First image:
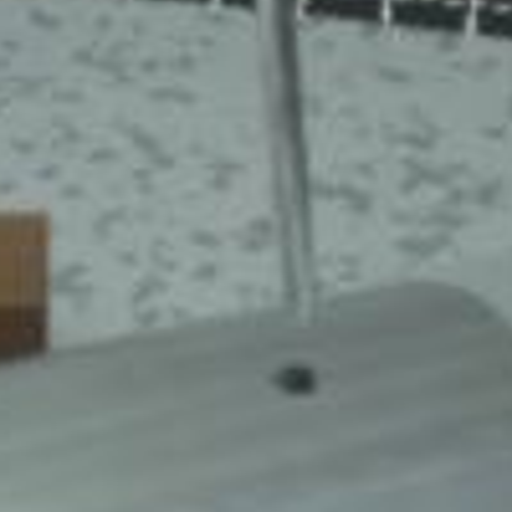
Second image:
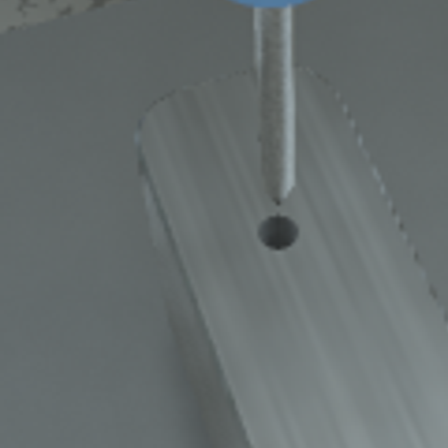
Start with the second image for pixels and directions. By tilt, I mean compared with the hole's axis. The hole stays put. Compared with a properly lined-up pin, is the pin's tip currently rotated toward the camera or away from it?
The tip is rotated 8° away from the camera.
